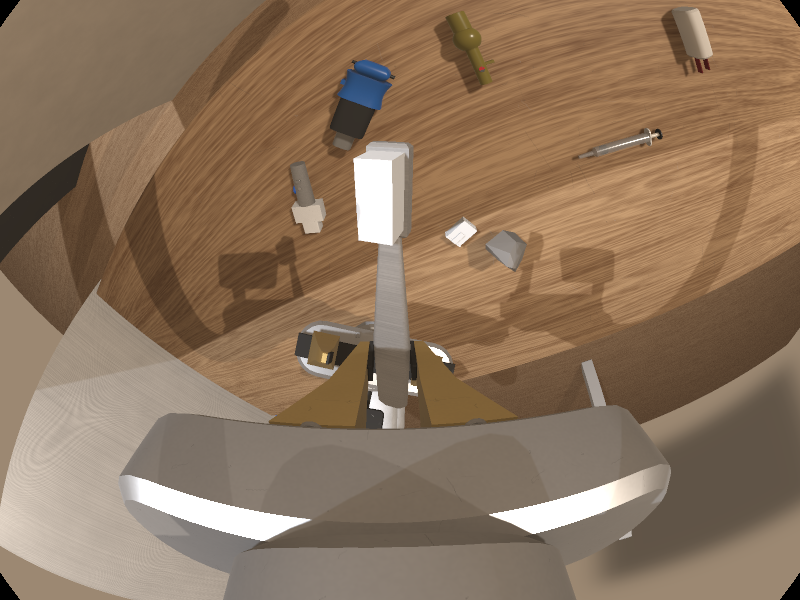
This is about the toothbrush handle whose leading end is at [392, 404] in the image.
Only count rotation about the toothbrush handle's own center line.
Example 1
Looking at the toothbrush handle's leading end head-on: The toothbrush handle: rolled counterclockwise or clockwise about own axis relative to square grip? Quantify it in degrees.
20° counterclockwise

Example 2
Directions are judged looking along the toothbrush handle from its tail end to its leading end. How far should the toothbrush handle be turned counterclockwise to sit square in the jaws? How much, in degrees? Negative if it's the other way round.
20

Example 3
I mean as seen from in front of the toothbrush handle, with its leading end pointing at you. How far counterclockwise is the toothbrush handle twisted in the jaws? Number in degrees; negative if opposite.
20
